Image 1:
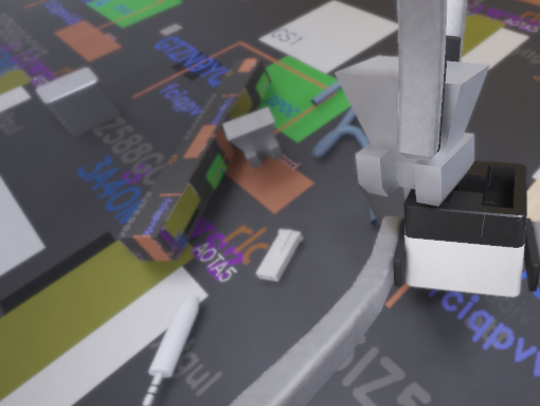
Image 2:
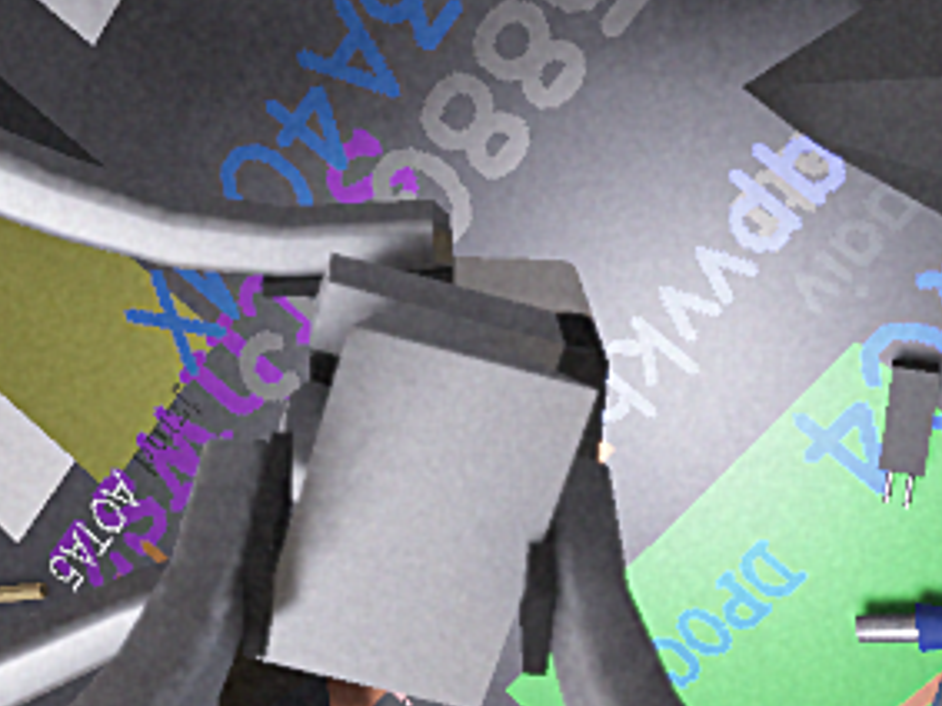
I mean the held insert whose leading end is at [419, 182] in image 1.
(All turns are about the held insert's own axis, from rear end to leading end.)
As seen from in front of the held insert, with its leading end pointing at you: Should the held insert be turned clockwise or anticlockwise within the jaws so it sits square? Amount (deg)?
14° clockwise

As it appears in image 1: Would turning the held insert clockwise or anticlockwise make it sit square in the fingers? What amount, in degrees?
14° anticlockwise

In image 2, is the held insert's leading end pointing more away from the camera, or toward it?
away

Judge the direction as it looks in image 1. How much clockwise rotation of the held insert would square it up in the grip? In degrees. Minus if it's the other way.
-14

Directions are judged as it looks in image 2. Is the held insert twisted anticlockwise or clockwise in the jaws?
clockwise
